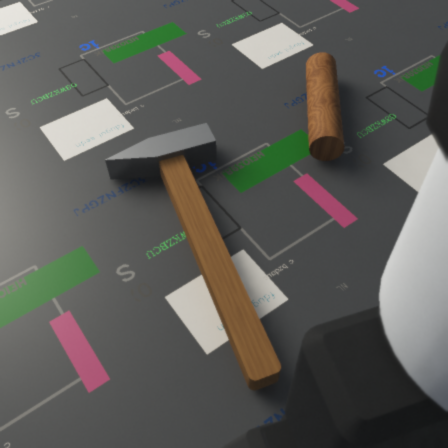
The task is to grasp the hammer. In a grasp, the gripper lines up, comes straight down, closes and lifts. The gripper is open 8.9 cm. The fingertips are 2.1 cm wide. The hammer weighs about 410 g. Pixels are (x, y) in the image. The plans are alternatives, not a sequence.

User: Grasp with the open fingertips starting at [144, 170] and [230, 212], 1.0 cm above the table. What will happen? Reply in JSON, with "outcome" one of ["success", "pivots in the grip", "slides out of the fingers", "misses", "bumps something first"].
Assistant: {"outcome": "bumps something first"}

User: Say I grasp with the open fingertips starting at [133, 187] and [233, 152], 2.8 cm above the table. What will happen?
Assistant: The fingers miss it, and close on air.

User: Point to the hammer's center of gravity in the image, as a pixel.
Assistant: [175, 164]

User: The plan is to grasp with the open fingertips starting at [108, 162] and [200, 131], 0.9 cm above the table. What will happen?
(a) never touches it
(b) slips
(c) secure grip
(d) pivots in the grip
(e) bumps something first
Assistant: e

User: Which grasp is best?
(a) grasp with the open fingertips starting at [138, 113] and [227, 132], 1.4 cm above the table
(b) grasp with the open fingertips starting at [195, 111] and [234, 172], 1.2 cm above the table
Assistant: (b)

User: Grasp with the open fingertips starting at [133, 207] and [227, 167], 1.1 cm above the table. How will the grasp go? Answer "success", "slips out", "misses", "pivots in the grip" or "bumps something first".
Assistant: success

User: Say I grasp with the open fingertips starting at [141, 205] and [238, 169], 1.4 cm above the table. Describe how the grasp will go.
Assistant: It's held firmly, and lifts cleanly.
